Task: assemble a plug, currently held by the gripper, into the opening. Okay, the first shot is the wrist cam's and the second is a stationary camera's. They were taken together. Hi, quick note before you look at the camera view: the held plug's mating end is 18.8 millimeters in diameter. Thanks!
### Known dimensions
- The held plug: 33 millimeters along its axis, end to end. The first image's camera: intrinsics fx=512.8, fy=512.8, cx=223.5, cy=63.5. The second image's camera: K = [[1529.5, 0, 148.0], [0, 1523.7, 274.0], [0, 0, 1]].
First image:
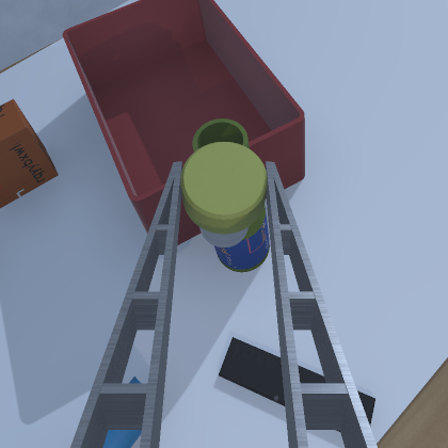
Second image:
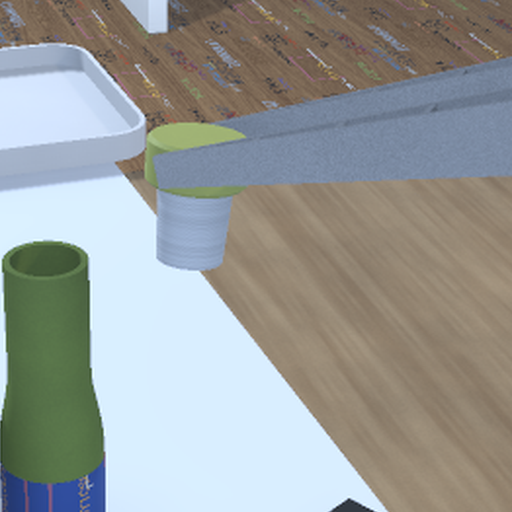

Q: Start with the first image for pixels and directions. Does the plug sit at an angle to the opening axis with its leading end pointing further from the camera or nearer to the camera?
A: Further
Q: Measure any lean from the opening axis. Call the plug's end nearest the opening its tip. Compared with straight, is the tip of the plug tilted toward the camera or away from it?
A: The tip is tilted 3° away from the camera.
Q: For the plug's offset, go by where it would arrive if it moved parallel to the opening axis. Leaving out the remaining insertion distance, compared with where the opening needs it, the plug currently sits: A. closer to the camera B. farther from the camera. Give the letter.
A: A
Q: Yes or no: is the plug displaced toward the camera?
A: Yes
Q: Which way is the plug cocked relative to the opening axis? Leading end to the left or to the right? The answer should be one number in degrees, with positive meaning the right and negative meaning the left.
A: -6
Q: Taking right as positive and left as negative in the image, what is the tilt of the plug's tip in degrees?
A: -6°
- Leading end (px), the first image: [224, 223]
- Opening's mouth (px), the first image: [220, 141]
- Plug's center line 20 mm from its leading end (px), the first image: [224, 196]
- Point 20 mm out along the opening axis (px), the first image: [213, 111]
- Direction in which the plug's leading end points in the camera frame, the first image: [0.00, 0.66, 0.75]
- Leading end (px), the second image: [189, 258]
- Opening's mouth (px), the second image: [45, 259]
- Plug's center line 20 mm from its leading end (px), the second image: [195, 184]
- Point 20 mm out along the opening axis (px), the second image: [43, 191]
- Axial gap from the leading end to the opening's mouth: 7 mm
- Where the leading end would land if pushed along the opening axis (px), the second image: [188, 281]
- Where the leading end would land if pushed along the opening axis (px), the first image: [226, 232]
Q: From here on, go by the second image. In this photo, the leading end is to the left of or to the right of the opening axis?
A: Right
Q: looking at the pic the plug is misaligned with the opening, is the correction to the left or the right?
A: to the left
